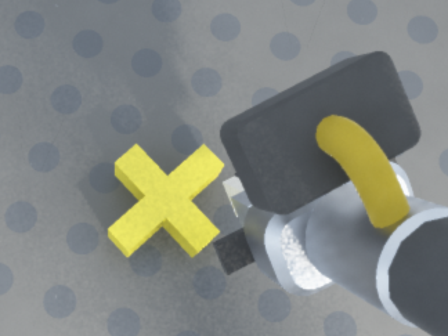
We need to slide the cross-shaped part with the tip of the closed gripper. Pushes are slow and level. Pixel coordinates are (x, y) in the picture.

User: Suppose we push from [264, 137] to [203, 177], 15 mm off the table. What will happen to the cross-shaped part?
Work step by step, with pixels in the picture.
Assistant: In the picture, it goes mostly left.
The center of mass is at [164, 201].
The push's line passes through the center of mass.
Pushing left, through the center of mass, slides it with almost no turn.
Answer: It slides along with almost no turn.
